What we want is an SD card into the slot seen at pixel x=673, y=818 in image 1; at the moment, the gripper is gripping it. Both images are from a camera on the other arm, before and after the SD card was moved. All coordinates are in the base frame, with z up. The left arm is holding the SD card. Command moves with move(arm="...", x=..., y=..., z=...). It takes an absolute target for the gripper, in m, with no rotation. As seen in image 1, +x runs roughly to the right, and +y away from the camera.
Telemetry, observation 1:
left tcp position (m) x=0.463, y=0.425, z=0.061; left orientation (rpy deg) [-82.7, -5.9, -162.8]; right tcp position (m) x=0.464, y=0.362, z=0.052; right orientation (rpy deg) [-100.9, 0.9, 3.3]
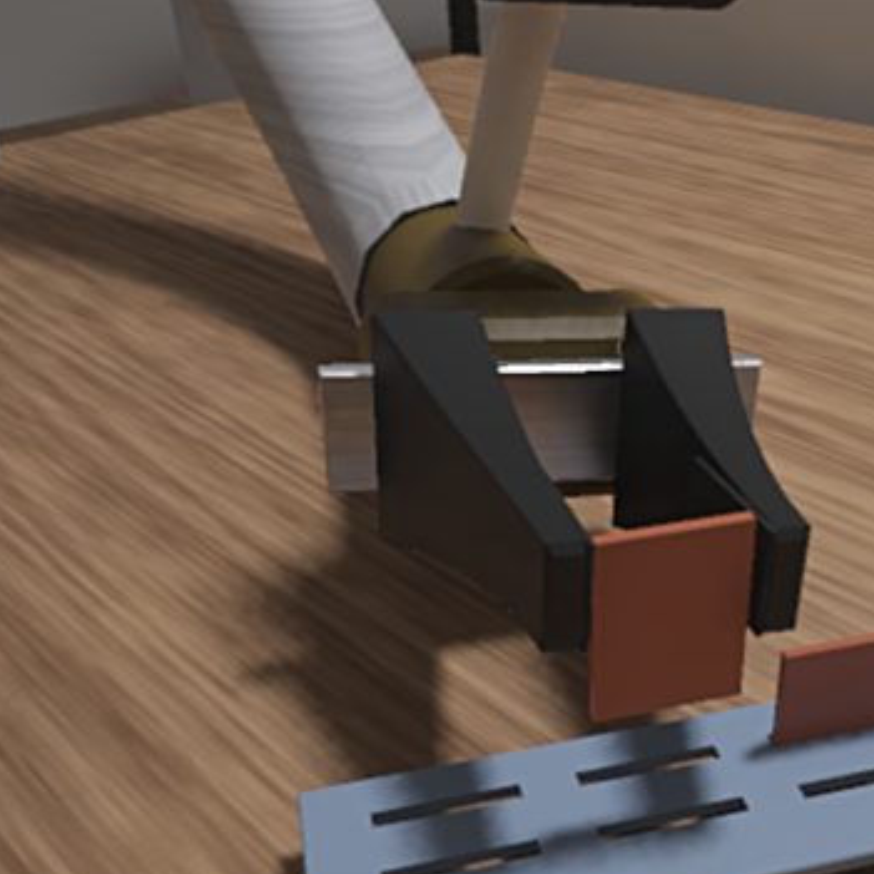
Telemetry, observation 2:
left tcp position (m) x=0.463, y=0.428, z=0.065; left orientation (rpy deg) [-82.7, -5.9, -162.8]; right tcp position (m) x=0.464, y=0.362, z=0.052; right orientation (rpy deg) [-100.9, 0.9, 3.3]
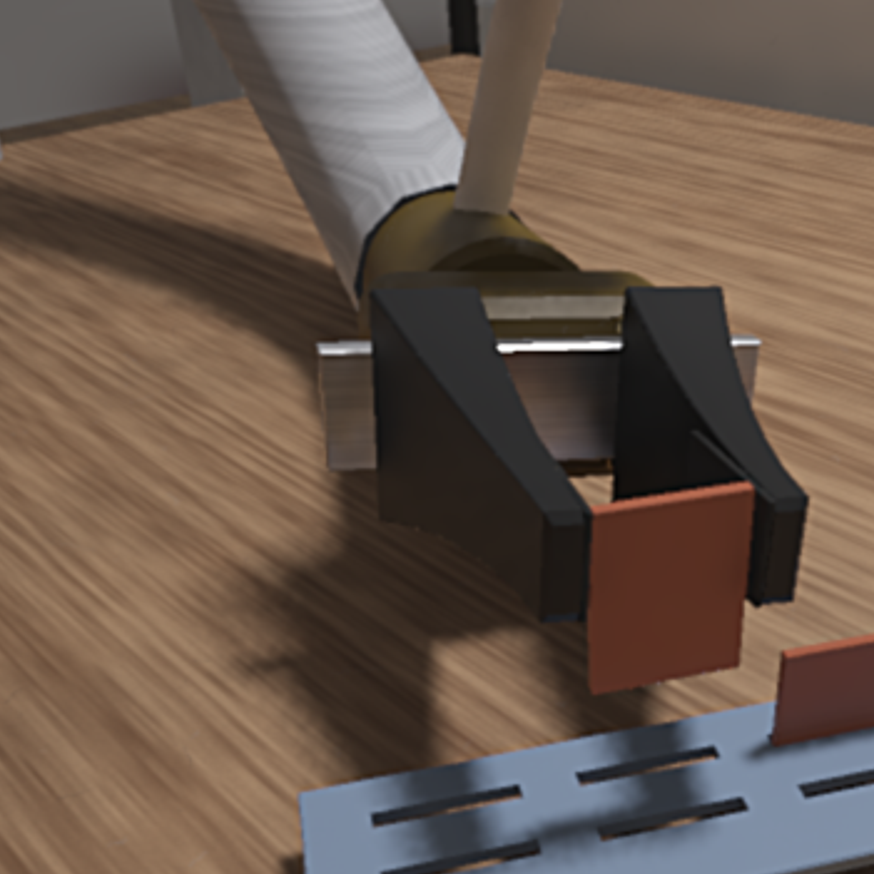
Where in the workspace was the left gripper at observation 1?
x=0.463, y=0.425, z=0.061

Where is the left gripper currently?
x=0.463, y=0.428, z=0.065

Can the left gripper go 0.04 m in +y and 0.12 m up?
move(arm="left", x=0.463, y=0.468, z=0.185)
